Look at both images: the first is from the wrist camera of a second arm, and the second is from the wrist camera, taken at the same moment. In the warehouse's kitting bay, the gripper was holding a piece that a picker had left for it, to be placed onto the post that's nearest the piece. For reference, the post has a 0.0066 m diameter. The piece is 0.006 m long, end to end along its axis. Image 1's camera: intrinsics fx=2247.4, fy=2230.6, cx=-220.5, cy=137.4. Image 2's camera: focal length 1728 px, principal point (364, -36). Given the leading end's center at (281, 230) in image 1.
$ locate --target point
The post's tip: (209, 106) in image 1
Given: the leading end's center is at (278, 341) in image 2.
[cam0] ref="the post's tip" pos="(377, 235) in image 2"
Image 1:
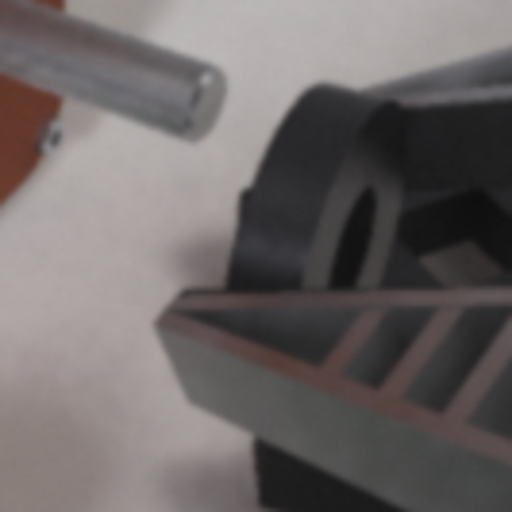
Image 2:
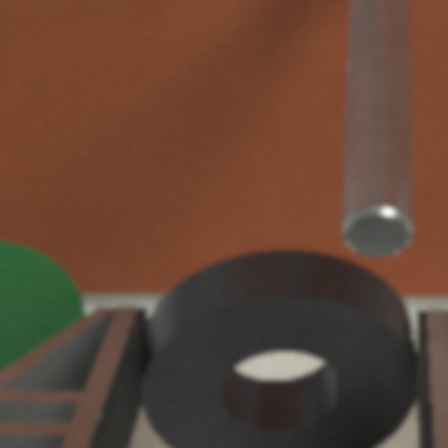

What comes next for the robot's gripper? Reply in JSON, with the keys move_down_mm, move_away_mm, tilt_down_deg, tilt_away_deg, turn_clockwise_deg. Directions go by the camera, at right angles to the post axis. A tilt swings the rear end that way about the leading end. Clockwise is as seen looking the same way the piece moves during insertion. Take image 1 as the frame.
{"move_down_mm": -7.2, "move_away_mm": 5.1, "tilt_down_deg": 5, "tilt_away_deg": -3, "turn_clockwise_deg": 0}
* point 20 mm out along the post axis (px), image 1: (446, 191)
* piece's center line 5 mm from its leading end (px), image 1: (344, 249)
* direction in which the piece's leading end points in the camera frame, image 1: [-0.85, -0.26, 0.47]
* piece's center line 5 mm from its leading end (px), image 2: (280, 386)
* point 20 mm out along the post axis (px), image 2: (375, 416)
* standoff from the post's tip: 1.08 cm
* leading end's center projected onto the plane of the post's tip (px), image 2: (284, 248)
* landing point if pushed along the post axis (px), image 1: (155, 182)
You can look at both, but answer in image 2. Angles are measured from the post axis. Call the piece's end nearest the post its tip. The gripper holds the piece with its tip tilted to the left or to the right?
The tip is tilted to the left.
